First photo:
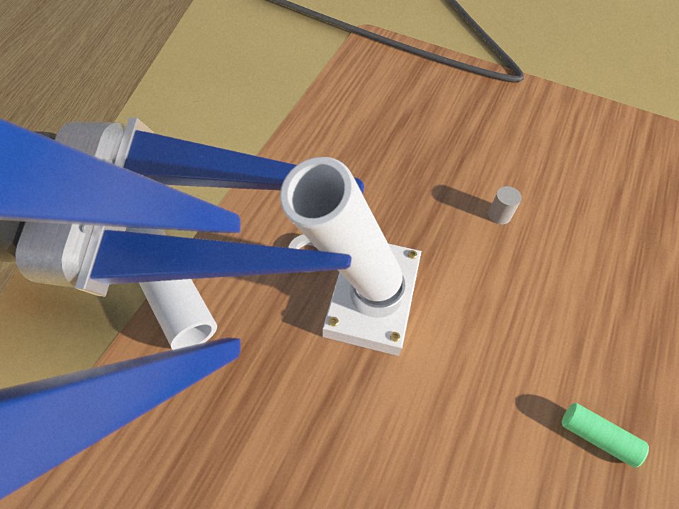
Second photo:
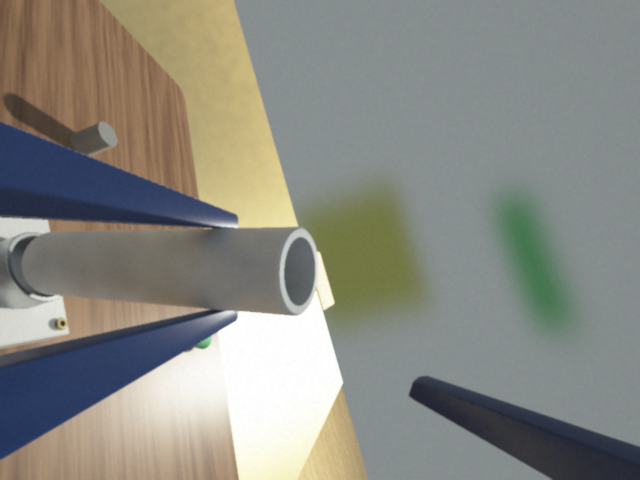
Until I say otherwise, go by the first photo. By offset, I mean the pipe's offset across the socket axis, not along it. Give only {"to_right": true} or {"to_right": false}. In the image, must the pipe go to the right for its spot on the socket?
{"to_right": true}
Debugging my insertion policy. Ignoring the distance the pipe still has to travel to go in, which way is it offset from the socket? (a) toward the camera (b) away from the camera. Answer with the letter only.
a
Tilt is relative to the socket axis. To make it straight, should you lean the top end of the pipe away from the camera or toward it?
away
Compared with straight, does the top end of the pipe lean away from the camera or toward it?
toward
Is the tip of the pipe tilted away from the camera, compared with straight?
Yes
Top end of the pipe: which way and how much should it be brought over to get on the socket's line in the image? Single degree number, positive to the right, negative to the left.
13°
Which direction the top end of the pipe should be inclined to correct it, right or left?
It should be inclined to the right.
